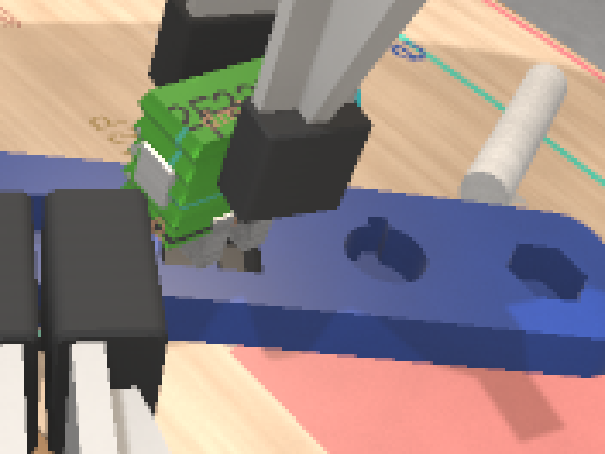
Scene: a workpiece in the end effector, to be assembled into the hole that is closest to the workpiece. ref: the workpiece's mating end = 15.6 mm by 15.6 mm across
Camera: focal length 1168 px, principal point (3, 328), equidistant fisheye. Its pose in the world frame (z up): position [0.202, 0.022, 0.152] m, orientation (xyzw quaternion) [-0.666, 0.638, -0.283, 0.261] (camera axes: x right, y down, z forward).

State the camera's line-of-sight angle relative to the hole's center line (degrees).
51 degrees
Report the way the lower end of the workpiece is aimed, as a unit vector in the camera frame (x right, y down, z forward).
[-0.11, 0.64, 0.76]
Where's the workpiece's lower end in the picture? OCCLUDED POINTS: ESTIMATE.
(205, 230)
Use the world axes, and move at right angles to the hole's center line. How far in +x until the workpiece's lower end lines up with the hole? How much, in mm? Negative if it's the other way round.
9
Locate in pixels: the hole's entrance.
(209, 235)
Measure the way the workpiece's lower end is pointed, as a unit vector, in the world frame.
[0.09, 0.07, -0.99]
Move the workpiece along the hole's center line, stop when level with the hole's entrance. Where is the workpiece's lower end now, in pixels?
(198, 265)
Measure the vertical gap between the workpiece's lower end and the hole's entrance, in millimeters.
9 mm
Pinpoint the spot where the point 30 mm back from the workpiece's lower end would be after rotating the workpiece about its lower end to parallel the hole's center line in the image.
(232, 93)
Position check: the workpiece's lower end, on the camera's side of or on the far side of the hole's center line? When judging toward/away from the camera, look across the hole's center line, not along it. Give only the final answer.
camera's side
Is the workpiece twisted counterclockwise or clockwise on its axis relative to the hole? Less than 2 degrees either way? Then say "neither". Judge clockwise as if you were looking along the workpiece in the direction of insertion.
counterclockwise
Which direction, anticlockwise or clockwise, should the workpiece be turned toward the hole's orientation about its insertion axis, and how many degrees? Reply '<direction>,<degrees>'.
clockwise,36
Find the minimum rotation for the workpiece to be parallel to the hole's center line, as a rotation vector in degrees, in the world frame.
[-4, 5, 0]
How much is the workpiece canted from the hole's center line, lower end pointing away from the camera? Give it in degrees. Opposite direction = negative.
4
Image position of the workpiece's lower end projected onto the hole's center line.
(217, 200)
